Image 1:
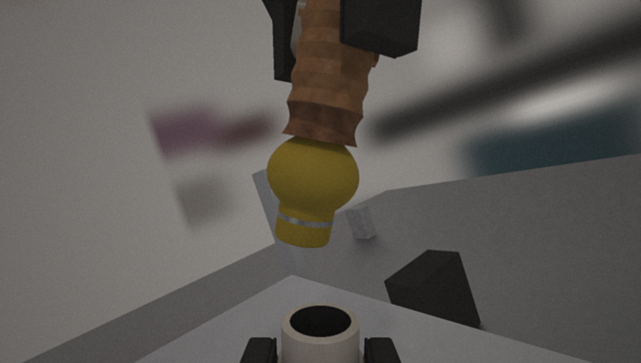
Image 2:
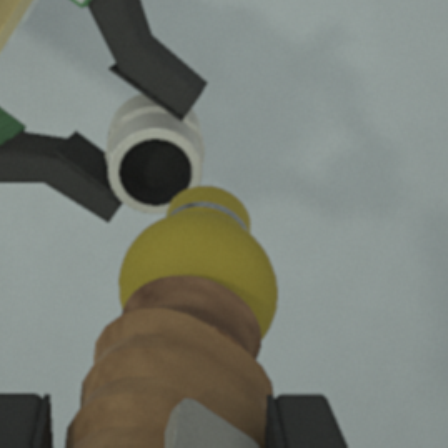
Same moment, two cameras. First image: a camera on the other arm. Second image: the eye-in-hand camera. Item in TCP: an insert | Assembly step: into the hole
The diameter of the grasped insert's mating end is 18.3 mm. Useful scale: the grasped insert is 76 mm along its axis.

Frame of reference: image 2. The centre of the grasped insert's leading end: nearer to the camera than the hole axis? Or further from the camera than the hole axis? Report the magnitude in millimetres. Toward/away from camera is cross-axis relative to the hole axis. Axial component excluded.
Further, 1.0 mm

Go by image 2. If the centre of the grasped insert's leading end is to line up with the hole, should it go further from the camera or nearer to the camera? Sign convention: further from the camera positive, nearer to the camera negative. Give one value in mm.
-1.0

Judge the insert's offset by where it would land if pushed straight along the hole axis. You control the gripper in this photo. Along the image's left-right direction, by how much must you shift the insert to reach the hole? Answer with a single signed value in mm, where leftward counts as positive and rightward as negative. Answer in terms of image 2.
+11.3 mm

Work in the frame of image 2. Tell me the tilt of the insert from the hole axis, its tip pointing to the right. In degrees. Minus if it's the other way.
+11

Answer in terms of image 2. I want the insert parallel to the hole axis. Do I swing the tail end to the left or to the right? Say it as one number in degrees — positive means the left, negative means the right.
-11

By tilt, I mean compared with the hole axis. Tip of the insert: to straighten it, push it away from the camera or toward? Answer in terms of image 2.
Away
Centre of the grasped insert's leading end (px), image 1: [301, 237]
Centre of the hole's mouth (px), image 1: [320, 319]
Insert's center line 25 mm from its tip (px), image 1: [315, 163]
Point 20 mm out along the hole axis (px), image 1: [320, 254]
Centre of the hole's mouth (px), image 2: [155, 172]
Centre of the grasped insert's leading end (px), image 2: [208, 220]
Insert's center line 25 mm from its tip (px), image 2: [194, 302]
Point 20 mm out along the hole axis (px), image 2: [155, 213]
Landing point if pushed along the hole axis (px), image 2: [200, 173]
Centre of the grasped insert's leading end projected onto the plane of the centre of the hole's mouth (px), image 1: [301, 305]

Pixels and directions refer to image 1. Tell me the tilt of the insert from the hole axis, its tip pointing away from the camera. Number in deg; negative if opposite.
+6
